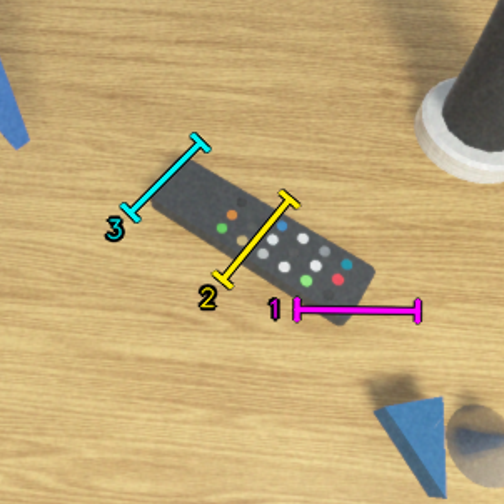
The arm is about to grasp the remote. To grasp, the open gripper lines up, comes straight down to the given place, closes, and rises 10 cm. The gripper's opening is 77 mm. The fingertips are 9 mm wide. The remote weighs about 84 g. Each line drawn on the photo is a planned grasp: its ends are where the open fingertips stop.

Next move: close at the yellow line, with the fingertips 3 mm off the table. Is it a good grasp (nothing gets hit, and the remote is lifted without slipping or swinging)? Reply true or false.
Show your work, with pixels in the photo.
Open fingertips: (222, 279) and (289, 199)
Way in: clear.
The fingers overlap it by 13 mm from their tips.
Width at the pads: 41 mm
Once gripped, the pads press on it head-on.
Weight: about 84 g
Center of mass: (256, 235), 0 mm horizontally from the middle of where it's gripped
The pads can hold that.
Answer: true
